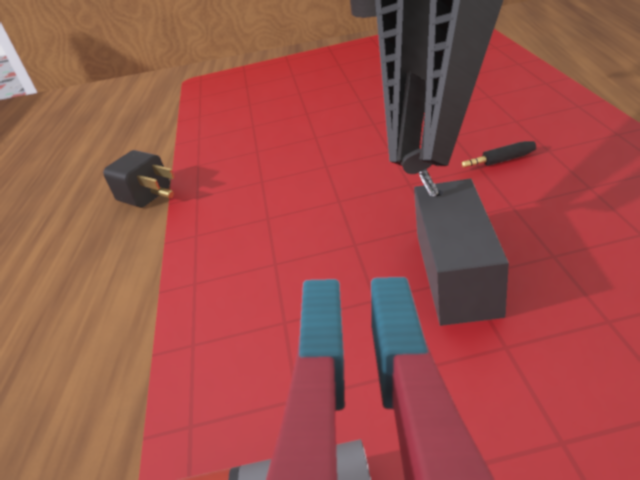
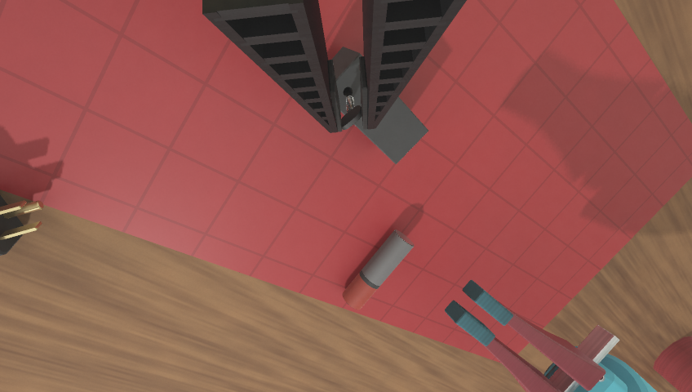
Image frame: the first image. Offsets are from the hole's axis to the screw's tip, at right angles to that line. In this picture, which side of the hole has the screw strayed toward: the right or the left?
It has strayed toward the left.
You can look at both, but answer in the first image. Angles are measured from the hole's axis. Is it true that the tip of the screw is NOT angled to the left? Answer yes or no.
yes
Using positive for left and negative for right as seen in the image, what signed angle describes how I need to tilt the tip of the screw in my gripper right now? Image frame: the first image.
20°
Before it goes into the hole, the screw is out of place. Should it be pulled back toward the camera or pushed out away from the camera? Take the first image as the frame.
Pushed out
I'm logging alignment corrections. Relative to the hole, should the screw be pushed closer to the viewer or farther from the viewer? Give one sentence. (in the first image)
It should be pushed farther from the viewer.
